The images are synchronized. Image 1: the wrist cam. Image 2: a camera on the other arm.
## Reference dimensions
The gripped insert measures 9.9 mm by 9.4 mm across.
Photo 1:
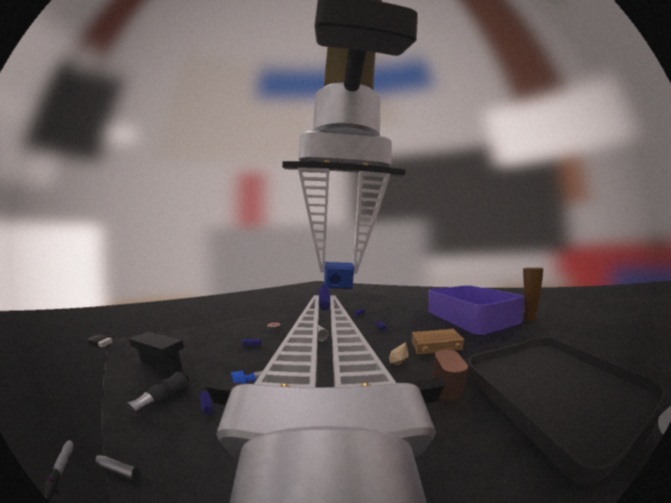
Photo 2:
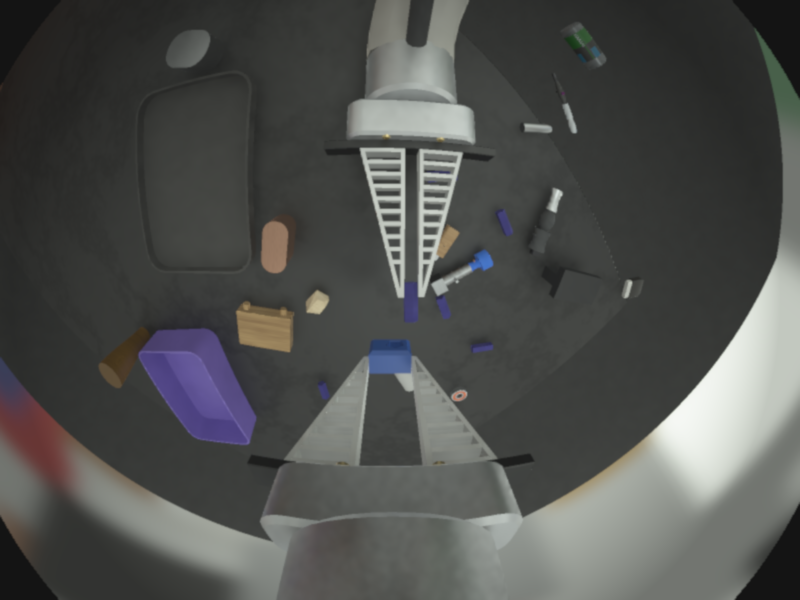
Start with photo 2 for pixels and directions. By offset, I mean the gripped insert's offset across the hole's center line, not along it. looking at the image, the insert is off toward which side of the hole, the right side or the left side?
the right side
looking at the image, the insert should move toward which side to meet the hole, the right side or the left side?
the left side
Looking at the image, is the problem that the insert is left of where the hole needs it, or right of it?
It's right of it.
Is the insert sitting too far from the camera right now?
Yes
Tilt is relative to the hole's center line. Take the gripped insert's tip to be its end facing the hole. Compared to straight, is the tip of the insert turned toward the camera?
Yes
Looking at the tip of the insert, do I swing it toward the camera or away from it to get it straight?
Away
